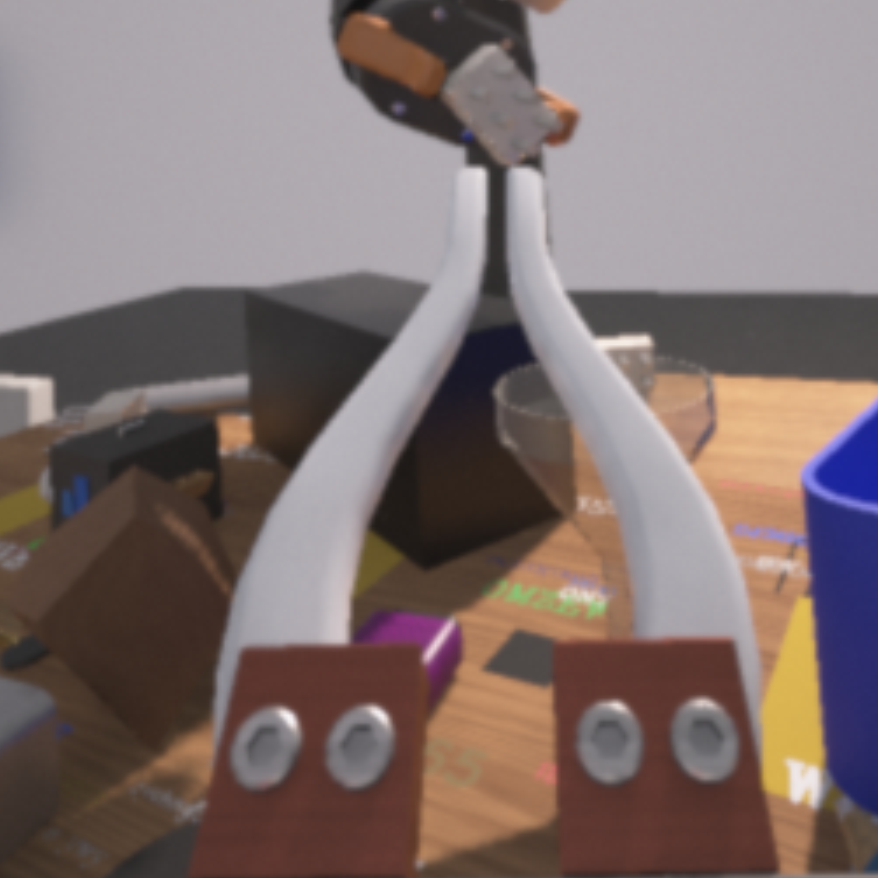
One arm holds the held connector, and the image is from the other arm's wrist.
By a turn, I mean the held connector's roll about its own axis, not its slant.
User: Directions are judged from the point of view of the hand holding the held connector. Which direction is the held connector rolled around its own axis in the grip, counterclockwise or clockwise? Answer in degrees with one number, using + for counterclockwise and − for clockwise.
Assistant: 27

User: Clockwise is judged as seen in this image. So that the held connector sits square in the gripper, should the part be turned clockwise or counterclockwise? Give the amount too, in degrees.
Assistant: Counterclockwise, 27°

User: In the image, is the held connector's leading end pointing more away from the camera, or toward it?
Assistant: Toward
